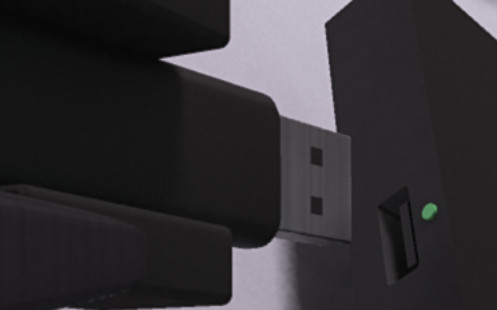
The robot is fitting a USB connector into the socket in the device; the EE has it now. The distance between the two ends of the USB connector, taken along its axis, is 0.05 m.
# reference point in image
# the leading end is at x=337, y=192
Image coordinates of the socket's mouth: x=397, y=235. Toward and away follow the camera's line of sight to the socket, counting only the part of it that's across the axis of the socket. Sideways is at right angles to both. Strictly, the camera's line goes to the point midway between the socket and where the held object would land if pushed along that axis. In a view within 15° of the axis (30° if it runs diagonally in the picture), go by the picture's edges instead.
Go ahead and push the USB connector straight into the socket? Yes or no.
No. Tilt the USB connector's tail end 12° toward the top of the picture and 15° further from the camera, pivoting on its leading end. Turn it 25° anticlockwise, as seen from its tail end. Move the USB connector 0.7 mm toward the bottom of the picture and 0.7 mm further from the camera. Then guide it straight in.
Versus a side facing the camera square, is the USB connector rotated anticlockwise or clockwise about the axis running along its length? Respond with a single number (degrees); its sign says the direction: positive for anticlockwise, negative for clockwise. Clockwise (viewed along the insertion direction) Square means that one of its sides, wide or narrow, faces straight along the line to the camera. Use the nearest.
16
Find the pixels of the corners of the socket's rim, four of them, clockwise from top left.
x=376, y=205, x=407, y=184, x=419, y=266, x=387, y=287
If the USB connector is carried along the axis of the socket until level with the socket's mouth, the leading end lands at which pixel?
x=403, y=231
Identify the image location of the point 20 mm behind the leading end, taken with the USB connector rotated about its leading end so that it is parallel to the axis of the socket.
x=185, y=100
